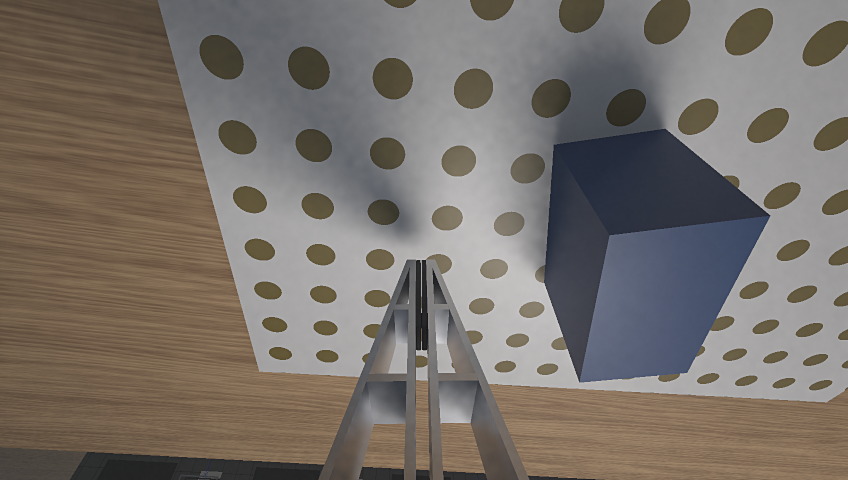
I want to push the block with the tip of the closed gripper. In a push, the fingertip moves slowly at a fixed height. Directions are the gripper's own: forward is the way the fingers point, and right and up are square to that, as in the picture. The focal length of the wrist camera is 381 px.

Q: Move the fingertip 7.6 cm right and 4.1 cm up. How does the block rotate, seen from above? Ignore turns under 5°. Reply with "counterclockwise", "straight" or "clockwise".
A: clockwise
